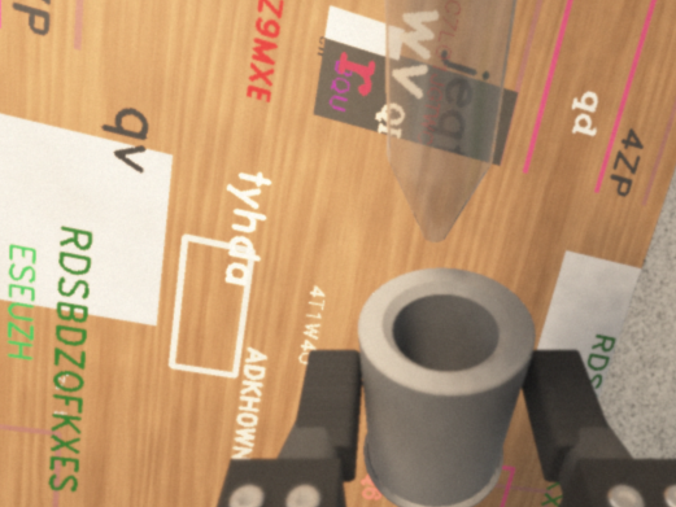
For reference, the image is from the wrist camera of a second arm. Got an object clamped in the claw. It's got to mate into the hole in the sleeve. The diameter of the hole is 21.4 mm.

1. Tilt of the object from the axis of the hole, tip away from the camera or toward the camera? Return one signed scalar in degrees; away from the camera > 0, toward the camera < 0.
0.0
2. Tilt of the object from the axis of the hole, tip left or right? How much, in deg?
0.0°
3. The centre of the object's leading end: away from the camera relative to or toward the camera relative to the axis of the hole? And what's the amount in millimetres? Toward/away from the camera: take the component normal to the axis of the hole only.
away, 18.4 mm
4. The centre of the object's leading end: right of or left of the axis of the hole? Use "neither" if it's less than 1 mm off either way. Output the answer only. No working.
left
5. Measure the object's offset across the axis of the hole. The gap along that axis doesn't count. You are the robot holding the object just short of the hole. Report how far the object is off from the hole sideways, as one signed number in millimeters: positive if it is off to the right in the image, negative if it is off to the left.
-3.8 mm
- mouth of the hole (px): [446, 323]
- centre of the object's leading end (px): [434, 235]
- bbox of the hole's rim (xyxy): [392, 287, 501, 364]
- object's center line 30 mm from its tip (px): [445, 78]
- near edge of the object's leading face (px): [433, 242]
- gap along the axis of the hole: 7.0 mm
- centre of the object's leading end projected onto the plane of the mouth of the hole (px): [432, 262]
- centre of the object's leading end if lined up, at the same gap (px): [449, 296]
